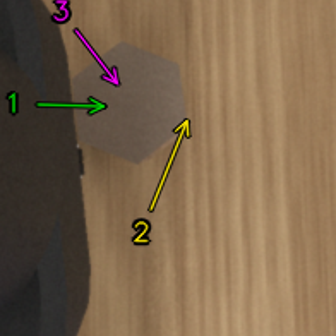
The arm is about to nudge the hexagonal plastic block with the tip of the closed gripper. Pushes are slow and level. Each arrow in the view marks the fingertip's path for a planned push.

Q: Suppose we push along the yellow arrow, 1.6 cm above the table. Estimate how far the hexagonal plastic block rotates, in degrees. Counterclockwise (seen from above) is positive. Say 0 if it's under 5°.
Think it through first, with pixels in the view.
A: The push goes from [150, 210] to [186, 121].
In the view, it goes mostly up.
The center of mass is at [135, 107].
The push's line passes right of the center of mass.
Pushing up, right of the center of mass, turns it counterclockwise.
Answer: 24
